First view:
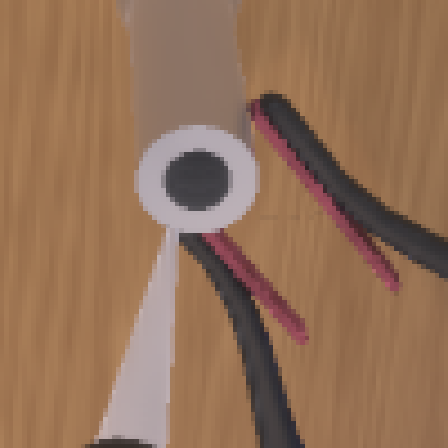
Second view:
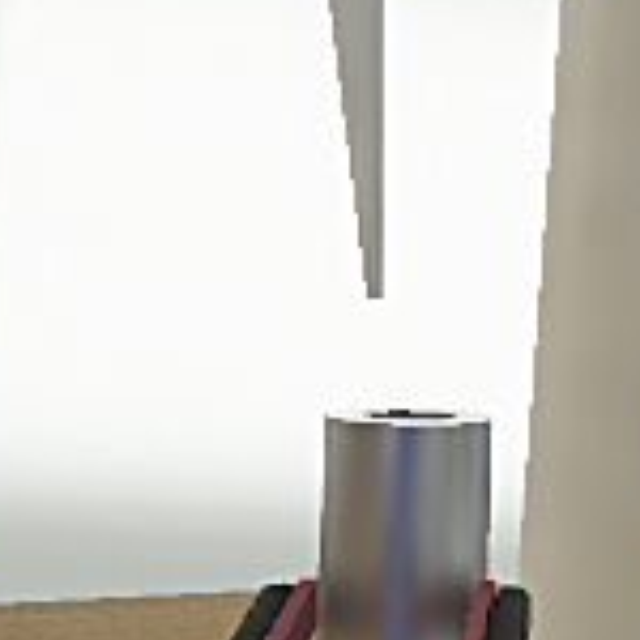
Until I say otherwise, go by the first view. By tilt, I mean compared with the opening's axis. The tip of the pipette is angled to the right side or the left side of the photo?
It is angled to the right side.
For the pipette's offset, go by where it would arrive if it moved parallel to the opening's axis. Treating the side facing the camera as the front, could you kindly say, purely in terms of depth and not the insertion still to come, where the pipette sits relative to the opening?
Behind it
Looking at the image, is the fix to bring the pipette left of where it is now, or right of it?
The fix is to bring it right.
